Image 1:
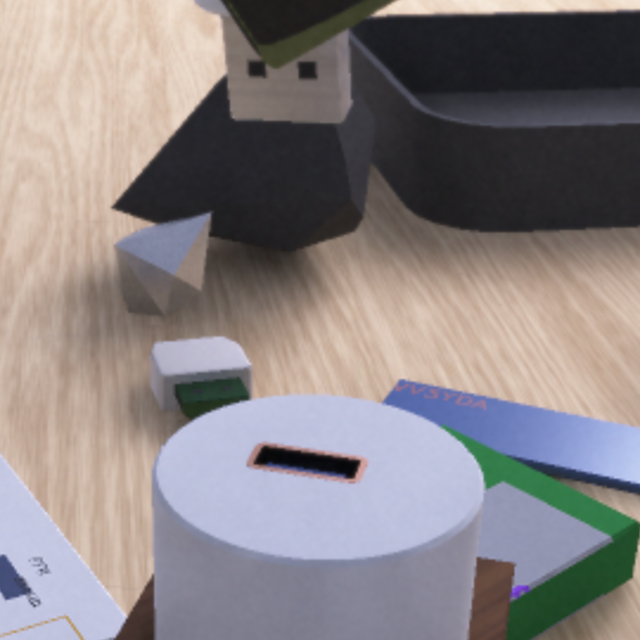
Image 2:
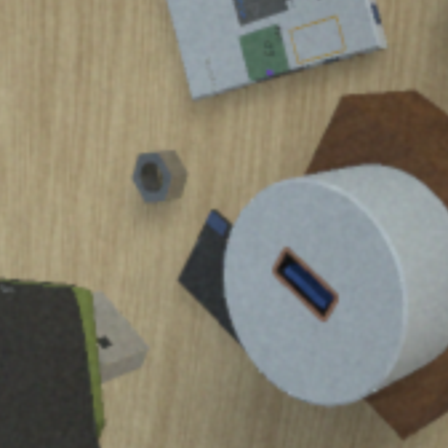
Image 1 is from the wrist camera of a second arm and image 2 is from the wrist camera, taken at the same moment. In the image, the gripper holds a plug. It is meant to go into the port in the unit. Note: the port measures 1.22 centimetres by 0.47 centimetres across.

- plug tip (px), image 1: x=291, y=113
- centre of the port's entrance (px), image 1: x=307, y=462
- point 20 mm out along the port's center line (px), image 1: x=313, y=308
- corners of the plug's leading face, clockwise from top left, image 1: x=242, y=101, x=352, y=106, x=342, y=124, x=230, y=119
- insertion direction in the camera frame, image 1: [-0.02, 0.88, 0.48]
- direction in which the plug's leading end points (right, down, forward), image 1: [0.08, 0.80, 0.60]
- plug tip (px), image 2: x=122, y=328
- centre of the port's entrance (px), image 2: x=305, y=284
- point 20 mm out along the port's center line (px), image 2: x=233, y=307
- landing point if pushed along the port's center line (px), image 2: x=291, y=274
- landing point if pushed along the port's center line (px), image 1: x=281, y=460
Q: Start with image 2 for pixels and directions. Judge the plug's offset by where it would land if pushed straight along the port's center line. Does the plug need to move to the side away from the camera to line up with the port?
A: No
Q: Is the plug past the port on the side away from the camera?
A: Yes
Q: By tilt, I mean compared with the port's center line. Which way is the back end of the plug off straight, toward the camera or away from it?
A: Away from the camera, by 10°.
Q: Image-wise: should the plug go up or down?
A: Down
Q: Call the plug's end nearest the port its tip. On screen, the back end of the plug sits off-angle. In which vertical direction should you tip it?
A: Up
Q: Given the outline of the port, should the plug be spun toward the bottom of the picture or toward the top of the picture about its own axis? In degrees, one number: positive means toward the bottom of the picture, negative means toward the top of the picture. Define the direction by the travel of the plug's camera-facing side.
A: -1
